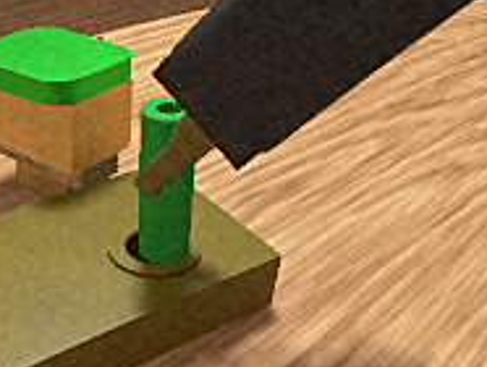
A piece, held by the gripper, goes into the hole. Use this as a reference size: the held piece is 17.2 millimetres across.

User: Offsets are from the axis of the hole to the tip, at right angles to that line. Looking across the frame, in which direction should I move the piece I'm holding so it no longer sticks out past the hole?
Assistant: To the left.

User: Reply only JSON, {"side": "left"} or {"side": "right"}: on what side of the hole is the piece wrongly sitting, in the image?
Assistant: {"side": "right"}

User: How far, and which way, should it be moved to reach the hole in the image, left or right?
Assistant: 3.1 mm left

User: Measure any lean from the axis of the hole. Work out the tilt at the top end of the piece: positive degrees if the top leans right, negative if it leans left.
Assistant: -2°

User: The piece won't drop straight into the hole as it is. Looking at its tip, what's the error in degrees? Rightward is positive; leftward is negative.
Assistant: +2°

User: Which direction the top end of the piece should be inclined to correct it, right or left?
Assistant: It should be inclined to the right.
